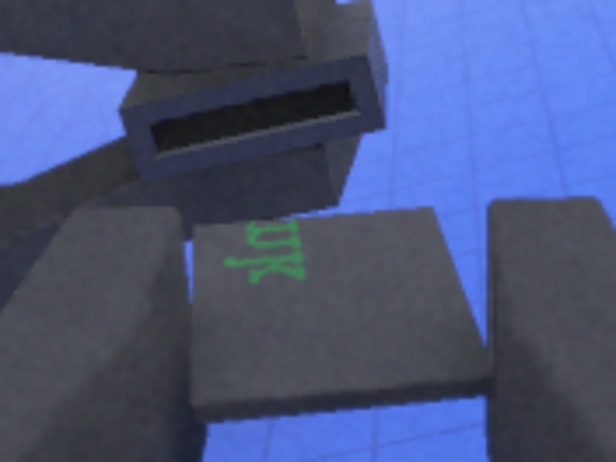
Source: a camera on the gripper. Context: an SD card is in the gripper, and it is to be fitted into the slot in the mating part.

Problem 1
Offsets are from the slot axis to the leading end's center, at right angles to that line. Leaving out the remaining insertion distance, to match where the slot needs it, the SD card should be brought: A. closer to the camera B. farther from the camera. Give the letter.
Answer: B
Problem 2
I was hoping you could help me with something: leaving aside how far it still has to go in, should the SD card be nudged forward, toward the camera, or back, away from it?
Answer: back
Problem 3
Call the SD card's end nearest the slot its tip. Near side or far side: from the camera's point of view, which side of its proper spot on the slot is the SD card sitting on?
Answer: Near side
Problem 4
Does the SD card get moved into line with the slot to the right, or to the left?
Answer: left
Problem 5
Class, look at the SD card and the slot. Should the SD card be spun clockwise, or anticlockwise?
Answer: anticlockwise
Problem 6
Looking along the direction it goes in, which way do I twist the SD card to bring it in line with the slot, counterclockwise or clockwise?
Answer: Twist it 11° counterclockwise.
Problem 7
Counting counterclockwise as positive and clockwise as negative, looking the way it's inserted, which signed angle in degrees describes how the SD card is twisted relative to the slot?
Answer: -11°
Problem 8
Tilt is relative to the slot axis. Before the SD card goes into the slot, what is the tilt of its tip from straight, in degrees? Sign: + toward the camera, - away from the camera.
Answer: -4°
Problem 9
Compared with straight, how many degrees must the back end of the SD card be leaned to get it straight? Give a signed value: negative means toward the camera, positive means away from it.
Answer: +4°
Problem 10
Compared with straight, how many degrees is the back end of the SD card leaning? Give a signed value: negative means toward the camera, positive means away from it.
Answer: -4°
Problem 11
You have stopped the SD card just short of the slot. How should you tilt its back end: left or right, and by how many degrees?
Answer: Left, 7°
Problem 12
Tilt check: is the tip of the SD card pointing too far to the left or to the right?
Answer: left
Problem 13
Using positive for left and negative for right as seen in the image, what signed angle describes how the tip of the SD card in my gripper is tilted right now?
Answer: 7°
